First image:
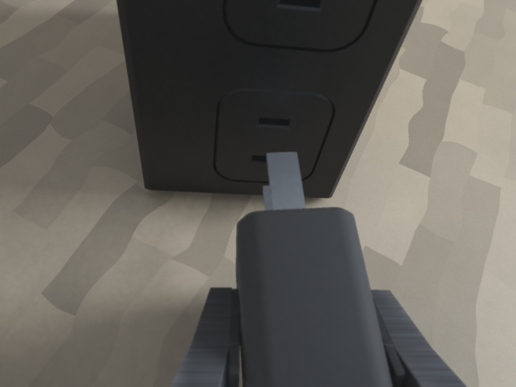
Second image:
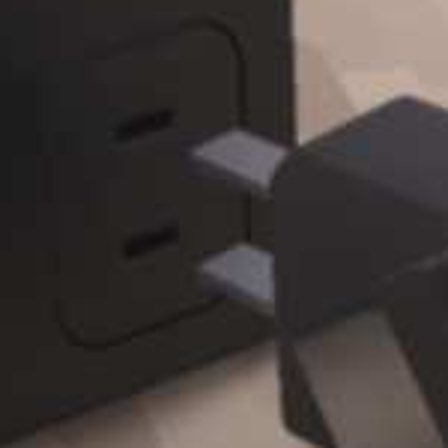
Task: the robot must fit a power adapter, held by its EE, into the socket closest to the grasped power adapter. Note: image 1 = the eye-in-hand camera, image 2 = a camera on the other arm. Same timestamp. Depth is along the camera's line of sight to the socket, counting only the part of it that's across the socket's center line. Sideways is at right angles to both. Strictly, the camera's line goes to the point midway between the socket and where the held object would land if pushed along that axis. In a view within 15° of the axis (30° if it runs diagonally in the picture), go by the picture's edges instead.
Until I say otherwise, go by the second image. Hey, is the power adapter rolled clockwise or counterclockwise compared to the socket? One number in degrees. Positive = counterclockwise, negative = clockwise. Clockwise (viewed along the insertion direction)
+4
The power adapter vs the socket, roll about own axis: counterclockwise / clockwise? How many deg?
Counterclockwise, 4 degrees
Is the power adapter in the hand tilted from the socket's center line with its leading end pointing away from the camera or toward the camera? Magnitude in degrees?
Toward, 5 degrees
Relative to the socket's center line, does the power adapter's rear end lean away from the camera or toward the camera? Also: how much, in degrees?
Away, 5 degrees
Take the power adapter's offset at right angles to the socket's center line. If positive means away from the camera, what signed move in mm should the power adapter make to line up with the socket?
-1.3 mm
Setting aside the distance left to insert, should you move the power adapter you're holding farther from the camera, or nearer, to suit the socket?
Nearer
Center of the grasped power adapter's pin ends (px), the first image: (278, 170)
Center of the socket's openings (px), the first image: (270, 142)
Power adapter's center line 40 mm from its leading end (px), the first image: (303, 361)
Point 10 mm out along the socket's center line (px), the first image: (272, 177)
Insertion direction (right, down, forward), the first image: [-0.03, -0.82, 0.57]
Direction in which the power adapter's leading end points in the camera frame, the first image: [-0.08, -0.85, 0.52]
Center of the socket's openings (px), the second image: (150, 185)
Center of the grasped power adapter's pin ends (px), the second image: (214, 204)
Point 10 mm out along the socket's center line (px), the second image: (214, 213)
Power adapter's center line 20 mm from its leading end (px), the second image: (363, 271)
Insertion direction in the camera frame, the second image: [-0.57, -0.22, 0.79]
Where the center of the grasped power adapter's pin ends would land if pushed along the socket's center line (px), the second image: (162, 181)
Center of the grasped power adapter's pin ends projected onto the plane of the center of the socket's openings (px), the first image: (276, 142)
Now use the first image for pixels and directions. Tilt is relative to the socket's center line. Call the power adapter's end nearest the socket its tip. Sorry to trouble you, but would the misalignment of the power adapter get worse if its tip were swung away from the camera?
No
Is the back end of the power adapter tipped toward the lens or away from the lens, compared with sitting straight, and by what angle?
Away from the lens, 4°
